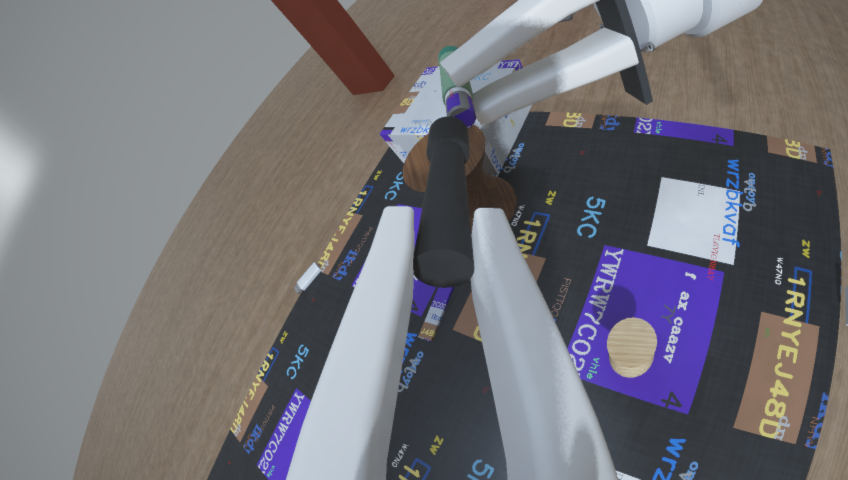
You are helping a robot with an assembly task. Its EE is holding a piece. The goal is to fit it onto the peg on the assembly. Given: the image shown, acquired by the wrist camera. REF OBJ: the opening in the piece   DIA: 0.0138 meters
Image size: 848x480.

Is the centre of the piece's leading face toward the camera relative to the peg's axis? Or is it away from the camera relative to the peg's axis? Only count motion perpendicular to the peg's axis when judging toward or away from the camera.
away

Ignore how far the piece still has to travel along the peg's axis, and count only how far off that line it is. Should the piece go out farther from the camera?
No

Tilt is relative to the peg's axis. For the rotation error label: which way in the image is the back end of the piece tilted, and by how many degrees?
Left, 4°

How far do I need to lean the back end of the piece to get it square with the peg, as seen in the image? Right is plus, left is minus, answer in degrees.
4°

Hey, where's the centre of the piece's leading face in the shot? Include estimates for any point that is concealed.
[448, 133]

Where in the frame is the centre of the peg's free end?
[461, 118]

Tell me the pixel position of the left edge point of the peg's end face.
[449, 120]

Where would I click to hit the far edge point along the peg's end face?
[462, 129]

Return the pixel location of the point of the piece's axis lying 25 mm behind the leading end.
[447, 168]

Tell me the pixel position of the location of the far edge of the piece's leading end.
[451, 149]

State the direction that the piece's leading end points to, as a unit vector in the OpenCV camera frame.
[0.07, -0.74, 0.67]

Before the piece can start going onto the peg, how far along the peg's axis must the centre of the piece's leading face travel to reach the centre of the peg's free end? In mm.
6 mm

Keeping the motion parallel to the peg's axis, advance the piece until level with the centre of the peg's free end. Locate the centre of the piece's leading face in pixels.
[447, 125]
